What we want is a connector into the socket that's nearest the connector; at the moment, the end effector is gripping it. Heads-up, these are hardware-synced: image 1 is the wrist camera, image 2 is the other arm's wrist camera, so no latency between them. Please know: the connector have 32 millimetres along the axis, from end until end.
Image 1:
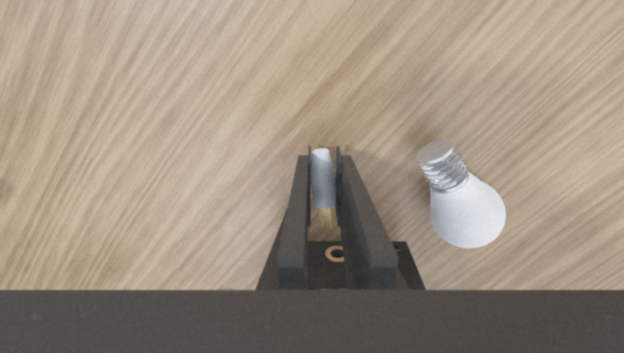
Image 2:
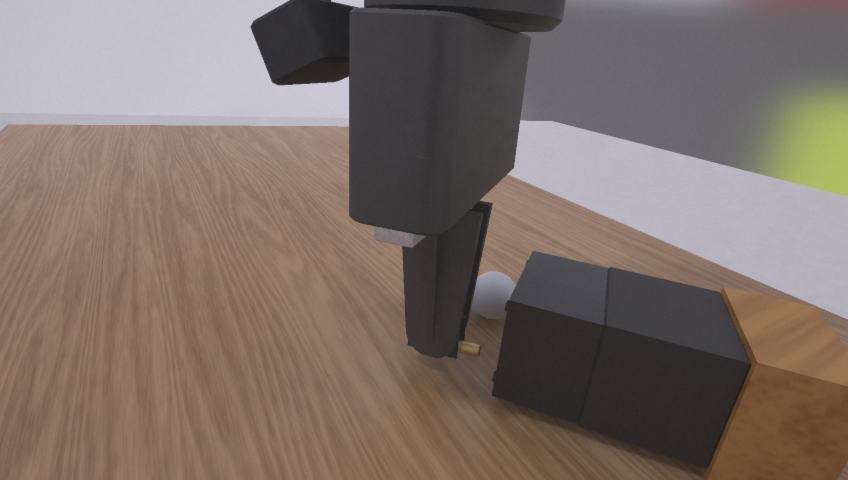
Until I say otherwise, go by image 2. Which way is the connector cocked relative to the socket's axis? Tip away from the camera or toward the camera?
away
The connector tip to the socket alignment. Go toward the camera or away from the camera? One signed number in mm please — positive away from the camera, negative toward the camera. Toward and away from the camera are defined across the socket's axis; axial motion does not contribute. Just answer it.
1.9
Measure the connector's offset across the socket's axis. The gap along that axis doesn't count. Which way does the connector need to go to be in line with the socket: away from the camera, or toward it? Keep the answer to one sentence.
It needs to go away from the camera.
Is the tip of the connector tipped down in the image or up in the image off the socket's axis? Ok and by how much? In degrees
up, 2.8°
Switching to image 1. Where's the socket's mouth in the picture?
(337, 253)
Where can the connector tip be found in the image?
(326, 226)
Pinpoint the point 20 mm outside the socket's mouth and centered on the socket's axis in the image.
(339, 210)
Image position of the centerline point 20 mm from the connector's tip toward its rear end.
(323, 181)
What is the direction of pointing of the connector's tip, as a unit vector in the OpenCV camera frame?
[0.09, 0.89, 0.44]
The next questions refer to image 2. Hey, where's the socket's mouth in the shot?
(507, 348)
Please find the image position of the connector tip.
(480, 351)
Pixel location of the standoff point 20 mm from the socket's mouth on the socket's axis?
(464, 335)
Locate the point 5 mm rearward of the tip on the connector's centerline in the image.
(469, 348)
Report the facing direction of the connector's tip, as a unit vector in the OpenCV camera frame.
[0.96, 0.19, -0.22]
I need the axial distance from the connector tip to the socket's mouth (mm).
10.9 mm
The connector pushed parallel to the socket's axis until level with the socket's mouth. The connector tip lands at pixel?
(504, 358)
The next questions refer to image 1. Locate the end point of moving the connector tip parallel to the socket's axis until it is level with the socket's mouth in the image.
(326, 248)
